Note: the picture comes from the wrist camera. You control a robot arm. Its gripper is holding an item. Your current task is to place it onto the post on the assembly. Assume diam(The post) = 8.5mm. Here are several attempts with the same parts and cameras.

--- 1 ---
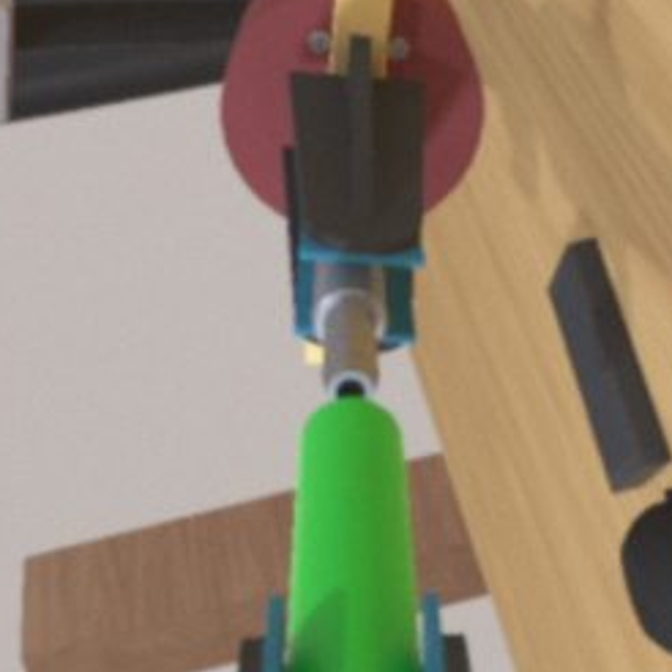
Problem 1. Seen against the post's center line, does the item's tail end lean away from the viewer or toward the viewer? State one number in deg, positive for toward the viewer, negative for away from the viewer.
0
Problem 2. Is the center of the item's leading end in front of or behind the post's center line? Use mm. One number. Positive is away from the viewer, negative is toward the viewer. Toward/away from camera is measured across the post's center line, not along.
0.0
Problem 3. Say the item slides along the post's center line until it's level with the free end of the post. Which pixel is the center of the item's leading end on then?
(350, 392)

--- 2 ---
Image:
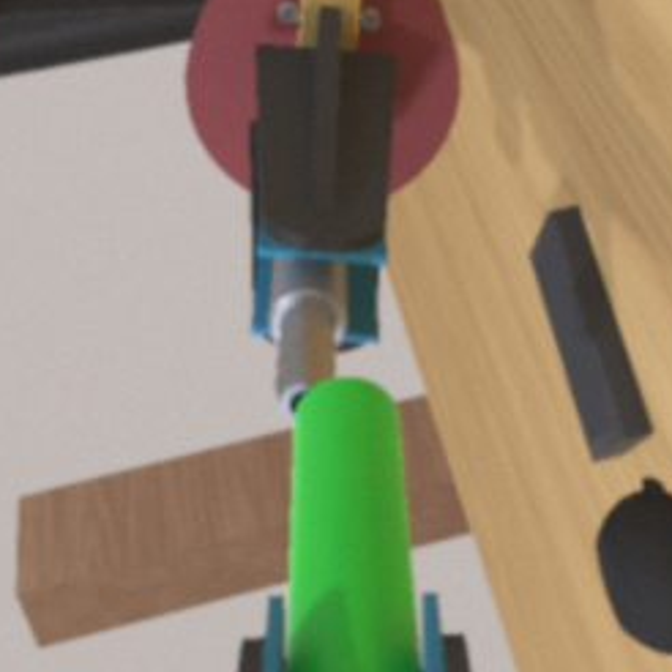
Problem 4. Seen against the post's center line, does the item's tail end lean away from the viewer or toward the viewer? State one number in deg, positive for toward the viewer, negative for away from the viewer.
-3
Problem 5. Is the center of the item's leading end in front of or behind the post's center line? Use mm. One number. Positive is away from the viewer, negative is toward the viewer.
0.3
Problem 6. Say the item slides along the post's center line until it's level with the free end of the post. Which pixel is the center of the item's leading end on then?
(346, 407)

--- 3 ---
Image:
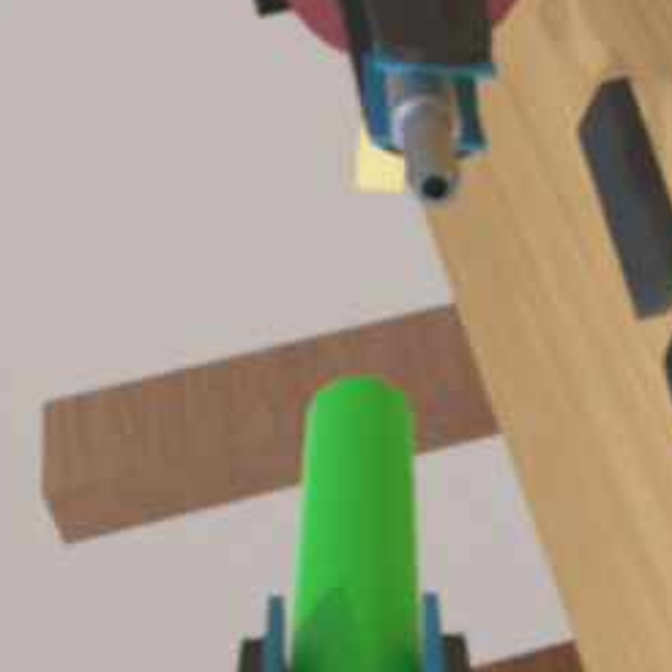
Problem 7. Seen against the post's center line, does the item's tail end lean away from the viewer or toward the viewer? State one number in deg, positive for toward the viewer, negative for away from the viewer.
1
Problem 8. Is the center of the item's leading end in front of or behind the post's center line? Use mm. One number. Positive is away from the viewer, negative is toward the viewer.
17.8
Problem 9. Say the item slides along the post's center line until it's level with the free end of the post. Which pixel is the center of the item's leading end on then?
(357, 298)

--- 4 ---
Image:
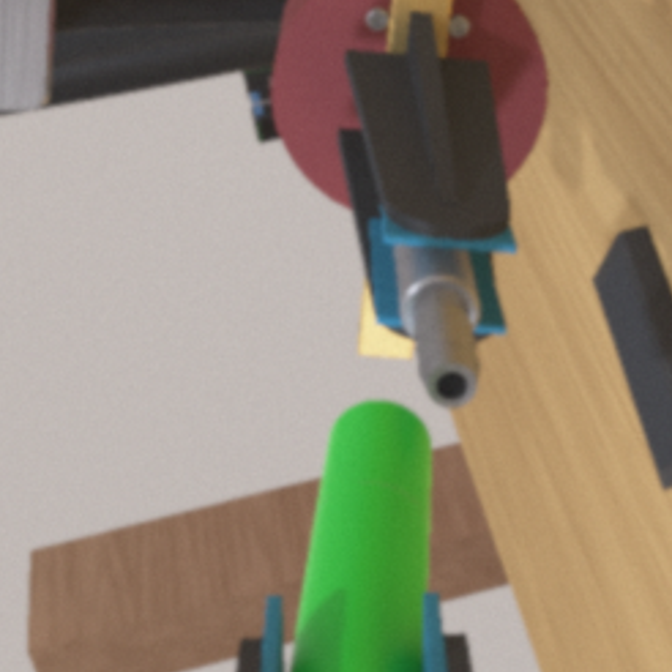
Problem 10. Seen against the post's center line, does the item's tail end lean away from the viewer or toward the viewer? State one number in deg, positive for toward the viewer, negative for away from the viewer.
1
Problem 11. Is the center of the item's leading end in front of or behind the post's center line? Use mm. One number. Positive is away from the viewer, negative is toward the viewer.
7.3
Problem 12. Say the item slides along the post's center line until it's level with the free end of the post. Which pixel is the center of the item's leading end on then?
(380, 442)

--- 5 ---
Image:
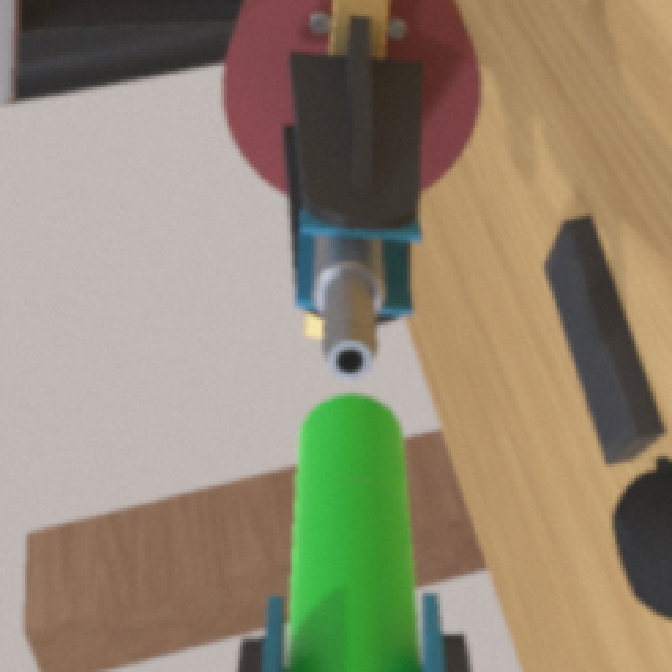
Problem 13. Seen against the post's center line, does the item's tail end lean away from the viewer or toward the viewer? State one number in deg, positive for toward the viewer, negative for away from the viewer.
0
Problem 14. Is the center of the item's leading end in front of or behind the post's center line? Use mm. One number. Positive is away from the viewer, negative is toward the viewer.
0.0
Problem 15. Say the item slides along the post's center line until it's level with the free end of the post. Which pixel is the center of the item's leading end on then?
(350, 361)

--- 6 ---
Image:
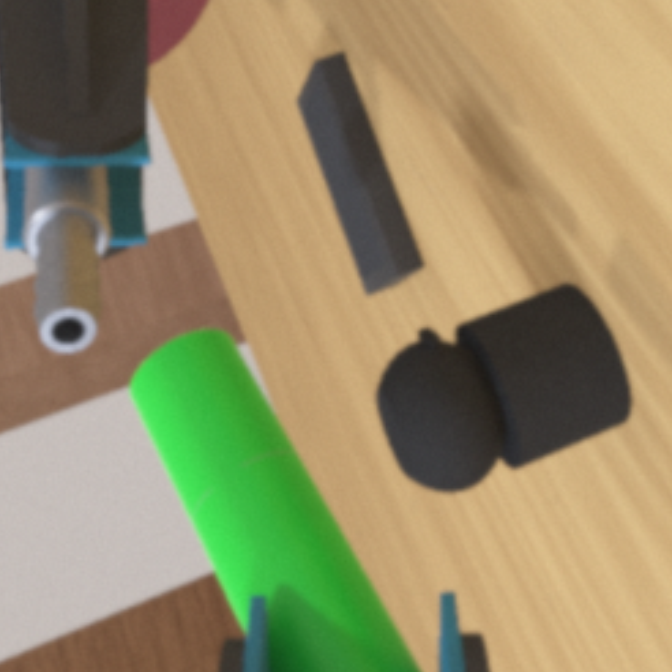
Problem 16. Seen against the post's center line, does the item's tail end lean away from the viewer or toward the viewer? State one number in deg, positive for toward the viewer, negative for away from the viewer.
-16
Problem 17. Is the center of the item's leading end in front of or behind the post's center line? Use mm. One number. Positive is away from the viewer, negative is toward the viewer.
2.1
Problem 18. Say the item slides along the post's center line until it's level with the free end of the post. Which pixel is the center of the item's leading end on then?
(177, 330)

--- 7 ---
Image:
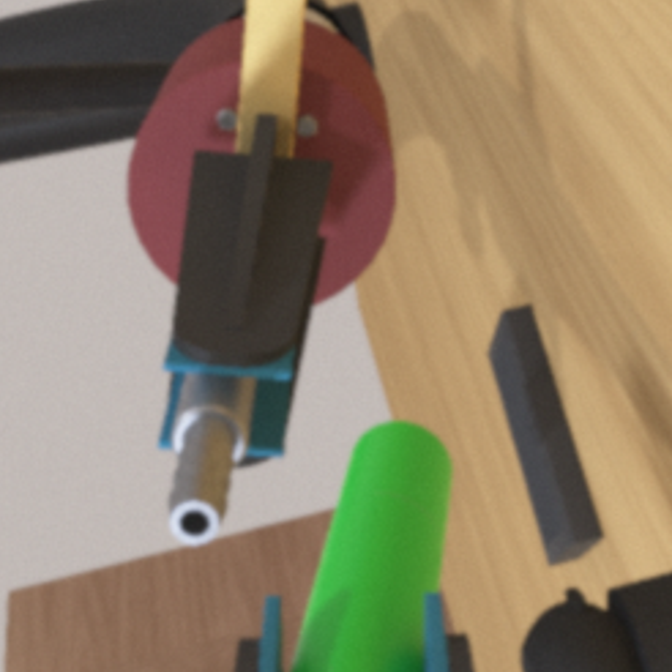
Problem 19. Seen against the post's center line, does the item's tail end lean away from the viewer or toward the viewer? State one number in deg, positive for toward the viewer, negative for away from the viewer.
4
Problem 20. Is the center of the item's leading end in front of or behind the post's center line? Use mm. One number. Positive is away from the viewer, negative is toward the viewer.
-12.3
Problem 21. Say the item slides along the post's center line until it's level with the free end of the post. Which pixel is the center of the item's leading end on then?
(399, 452)

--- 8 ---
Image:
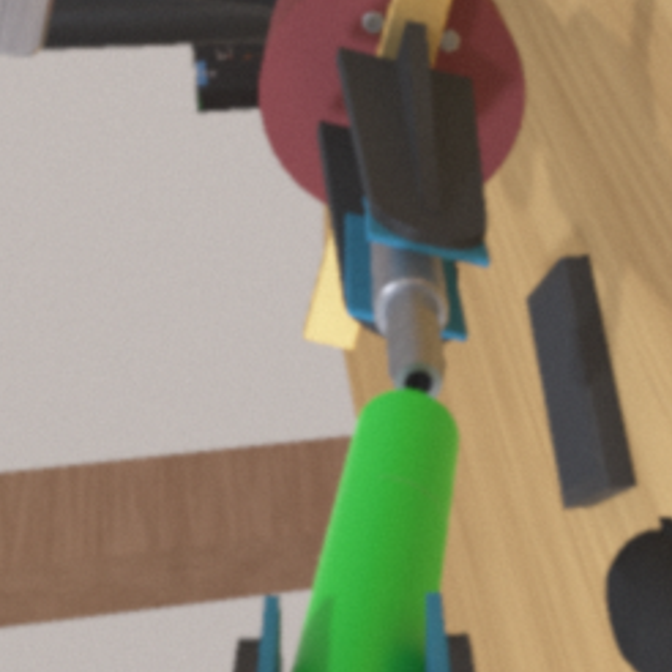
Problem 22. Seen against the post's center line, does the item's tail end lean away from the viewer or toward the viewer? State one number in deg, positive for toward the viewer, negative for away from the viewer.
-1
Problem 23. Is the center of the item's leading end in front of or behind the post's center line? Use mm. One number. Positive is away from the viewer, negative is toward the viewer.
0.4
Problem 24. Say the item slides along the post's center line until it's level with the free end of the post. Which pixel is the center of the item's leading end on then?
(403, 387)
